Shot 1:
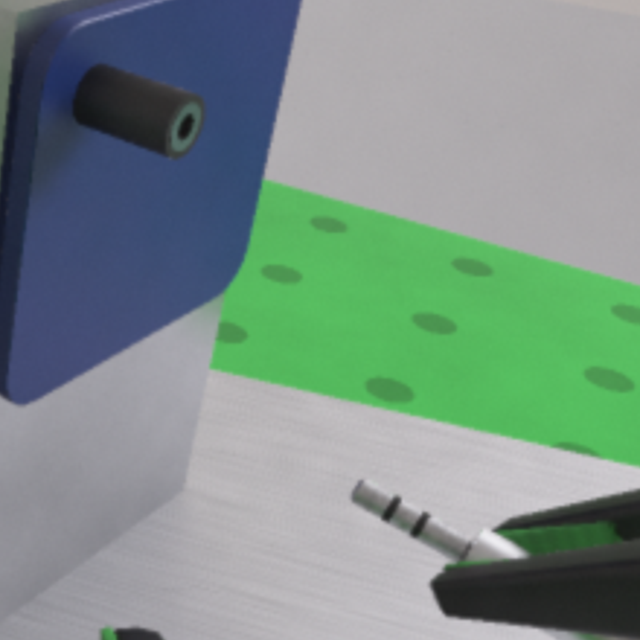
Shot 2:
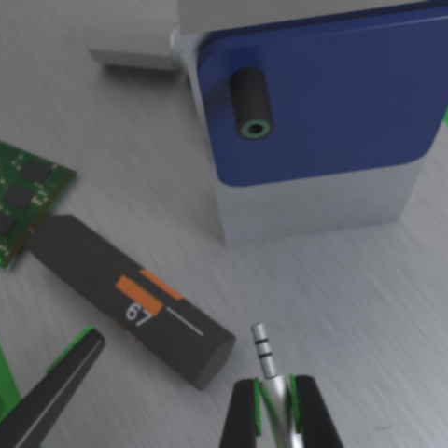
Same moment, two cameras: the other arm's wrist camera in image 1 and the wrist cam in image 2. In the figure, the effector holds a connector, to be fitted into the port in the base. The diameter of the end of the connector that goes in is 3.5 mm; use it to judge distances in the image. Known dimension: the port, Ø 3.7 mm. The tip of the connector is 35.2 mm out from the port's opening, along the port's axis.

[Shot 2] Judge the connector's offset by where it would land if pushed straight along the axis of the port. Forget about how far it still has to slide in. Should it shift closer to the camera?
Yes
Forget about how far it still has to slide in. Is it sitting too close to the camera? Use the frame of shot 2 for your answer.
No
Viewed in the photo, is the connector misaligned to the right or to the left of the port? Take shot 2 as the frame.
Left
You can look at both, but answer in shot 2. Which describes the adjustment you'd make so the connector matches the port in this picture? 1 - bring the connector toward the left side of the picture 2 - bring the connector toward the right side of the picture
2
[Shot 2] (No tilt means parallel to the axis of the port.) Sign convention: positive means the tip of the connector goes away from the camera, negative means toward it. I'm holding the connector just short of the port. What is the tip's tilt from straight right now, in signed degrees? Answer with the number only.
-9
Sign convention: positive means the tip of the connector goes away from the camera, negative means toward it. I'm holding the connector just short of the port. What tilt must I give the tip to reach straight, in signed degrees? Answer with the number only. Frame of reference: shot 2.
9
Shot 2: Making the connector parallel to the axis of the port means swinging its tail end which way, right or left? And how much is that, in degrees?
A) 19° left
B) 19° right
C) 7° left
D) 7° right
C
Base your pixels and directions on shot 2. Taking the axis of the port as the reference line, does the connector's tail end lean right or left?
right
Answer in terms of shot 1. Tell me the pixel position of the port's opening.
(185, 127)
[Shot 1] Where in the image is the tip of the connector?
(355, 488)
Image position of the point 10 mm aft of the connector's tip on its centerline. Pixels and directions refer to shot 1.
(434, 533)
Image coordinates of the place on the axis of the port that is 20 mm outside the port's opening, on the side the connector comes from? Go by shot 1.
(327, 177)
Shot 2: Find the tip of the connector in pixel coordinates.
(256, 323)
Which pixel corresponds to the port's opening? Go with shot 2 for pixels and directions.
(255, 129)
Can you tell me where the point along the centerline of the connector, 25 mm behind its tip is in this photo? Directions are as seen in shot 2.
(284, 424)
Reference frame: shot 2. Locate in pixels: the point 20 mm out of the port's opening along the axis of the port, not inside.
(267, 203)
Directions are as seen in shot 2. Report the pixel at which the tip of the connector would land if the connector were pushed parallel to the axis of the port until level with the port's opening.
(240, 205)
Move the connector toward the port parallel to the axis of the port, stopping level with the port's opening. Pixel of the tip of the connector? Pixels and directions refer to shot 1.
(119, 367)
